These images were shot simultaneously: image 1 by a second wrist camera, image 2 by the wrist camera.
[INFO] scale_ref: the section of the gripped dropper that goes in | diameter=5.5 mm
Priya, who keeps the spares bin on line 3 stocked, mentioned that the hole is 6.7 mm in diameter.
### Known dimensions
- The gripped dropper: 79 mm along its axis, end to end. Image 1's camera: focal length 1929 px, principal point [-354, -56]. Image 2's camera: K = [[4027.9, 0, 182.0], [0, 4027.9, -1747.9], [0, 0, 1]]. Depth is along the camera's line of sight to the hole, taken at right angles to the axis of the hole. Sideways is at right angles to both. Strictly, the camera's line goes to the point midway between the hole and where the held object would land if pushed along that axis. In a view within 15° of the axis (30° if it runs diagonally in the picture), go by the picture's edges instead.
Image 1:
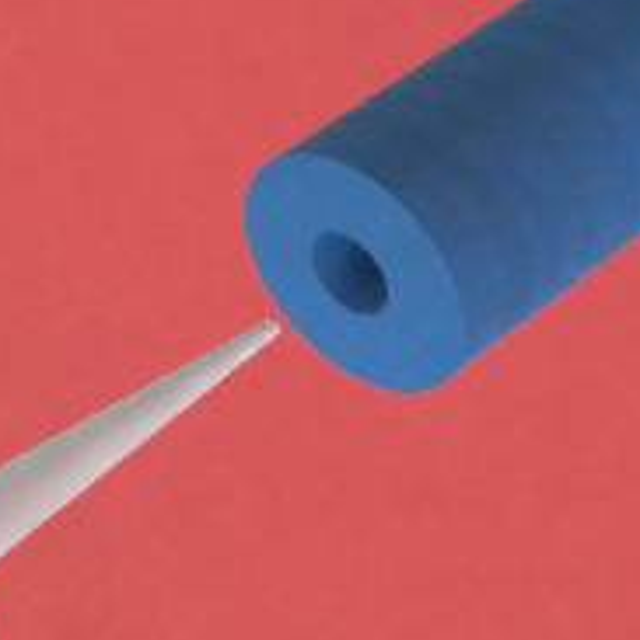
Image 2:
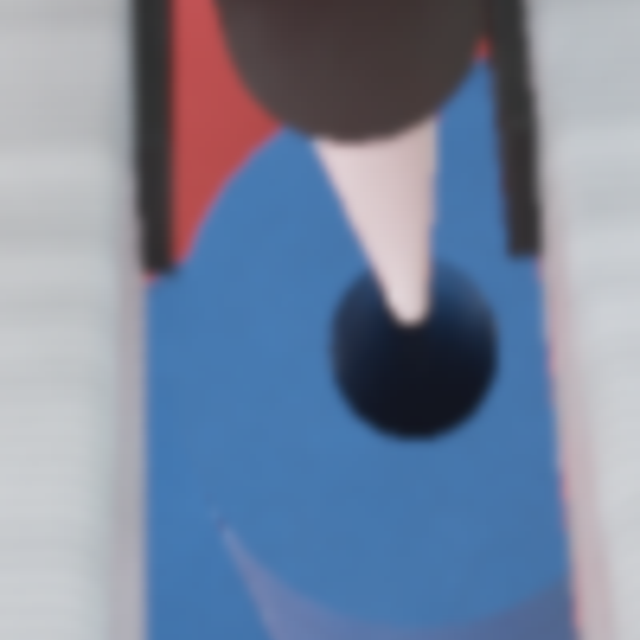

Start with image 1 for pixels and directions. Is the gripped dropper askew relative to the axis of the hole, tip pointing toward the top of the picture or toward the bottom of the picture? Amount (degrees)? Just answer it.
0.8° down

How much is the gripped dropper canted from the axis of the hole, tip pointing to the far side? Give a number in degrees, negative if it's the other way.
1.1

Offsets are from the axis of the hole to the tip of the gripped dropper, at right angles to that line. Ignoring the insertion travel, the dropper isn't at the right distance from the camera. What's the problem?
It's too close to the camera.

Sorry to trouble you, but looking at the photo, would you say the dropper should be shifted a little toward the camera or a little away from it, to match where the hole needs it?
away
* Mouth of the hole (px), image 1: [348, 273]
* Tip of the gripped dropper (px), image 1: [274, 326]
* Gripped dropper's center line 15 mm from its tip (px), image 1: [119, 429]
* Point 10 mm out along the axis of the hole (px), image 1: [252, 339]
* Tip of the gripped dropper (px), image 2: [410, 303]
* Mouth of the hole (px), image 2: [413, 346]
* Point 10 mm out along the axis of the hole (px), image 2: [393, 274]
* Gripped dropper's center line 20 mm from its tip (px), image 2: [379, 141]
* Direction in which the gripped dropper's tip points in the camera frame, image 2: [0.10, 0.65, 0.75]
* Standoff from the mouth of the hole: 8.4 mm
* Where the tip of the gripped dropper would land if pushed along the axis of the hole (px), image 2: [427, 363]
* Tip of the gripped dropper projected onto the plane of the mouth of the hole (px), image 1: [354, 270]
